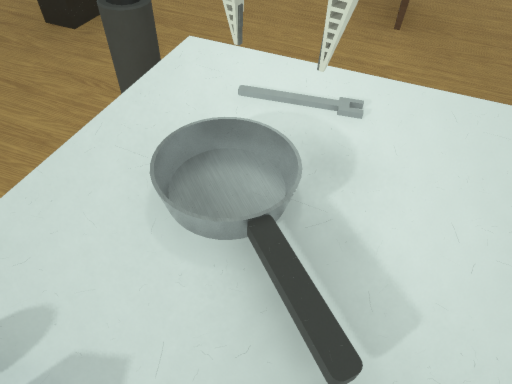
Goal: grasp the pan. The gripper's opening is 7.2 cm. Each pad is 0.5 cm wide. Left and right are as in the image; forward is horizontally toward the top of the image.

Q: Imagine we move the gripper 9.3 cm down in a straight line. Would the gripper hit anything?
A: Yes
